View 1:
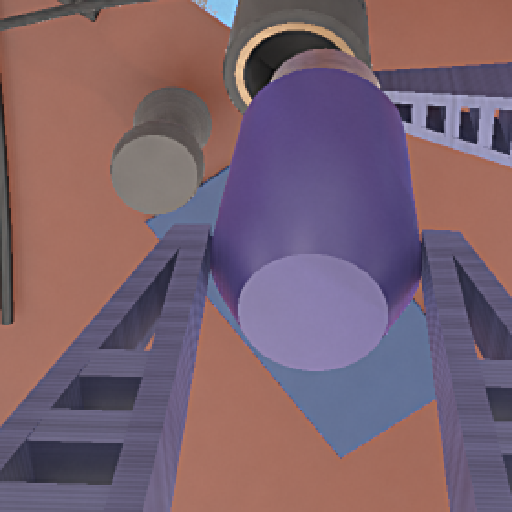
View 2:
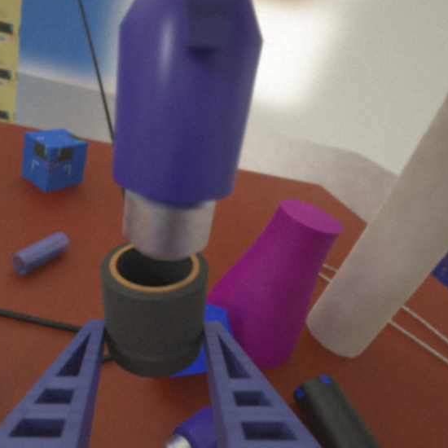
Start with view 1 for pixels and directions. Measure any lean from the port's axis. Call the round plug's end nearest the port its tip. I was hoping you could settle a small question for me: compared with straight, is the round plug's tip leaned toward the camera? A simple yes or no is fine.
No
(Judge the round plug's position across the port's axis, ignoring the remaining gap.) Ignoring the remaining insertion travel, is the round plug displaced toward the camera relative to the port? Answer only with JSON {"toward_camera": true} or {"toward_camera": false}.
{"toward_camera": true}
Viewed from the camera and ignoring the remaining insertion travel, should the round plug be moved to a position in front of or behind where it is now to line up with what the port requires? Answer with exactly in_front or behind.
behind
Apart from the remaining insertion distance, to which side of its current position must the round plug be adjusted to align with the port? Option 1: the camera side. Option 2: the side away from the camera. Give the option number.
2
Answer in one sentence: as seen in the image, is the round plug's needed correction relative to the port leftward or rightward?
Its needed correction is leftward.
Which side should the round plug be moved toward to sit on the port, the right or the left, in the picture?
left
